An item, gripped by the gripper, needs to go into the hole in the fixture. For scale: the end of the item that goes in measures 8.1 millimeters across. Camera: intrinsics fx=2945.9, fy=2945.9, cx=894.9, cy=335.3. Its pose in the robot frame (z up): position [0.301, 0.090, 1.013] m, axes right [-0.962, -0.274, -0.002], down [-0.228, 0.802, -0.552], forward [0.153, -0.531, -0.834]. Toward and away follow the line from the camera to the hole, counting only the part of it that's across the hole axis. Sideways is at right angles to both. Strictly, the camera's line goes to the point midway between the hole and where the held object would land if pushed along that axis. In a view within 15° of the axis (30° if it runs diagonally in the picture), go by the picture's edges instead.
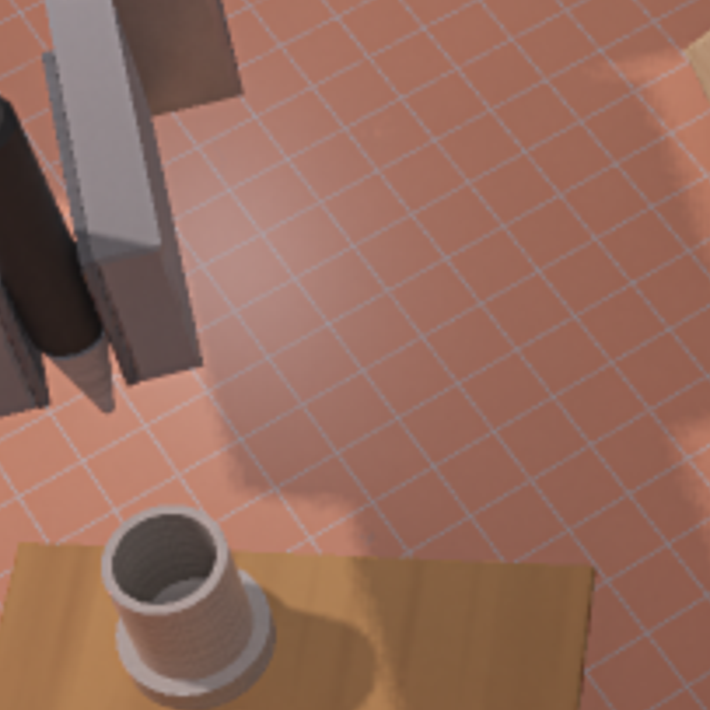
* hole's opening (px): (164, 558)
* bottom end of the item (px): (108, 408)
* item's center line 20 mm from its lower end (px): (61, 310)
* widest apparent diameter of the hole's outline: 107 px
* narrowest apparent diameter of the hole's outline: 88 px
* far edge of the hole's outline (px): (147, 518)
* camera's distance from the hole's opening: 36.6 cm
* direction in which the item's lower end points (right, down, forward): [0.03, 0.55, 0.83]
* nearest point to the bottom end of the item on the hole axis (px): (115, 444)
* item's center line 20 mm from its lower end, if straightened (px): (66, 309)
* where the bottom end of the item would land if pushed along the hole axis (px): (157, 524)
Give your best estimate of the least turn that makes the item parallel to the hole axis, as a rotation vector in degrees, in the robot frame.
[1, -1, 0]
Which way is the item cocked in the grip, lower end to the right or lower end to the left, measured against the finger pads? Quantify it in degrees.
2 degrees right
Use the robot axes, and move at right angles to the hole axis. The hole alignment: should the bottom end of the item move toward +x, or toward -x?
-x
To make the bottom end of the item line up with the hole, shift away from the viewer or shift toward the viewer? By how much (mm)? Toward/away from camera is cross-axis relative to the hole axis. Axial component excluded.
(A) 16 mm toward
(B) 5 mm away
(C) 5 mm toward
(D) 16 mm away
C
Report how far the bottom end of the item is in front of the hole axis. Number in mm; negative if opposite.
-5
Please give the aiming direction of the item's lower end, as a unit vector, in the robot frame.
[-0.03, -0.01, -1.00]
